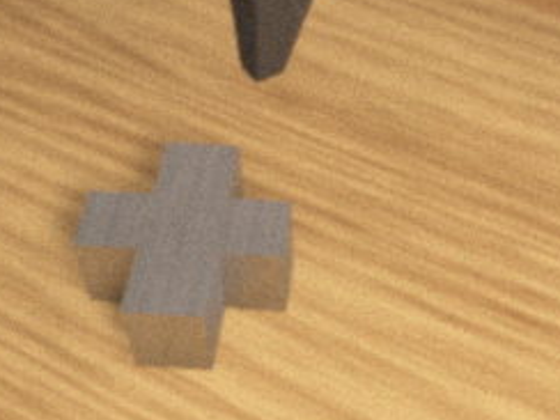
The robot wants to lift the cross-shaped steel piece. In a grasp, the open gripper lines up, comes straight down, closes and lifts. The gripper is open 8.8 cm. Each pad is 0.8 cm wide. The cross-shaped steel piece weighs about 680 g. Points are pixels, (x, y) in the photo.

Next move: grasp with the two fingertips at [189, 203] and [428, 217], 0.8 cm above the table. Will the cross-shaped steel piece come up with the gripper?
No.
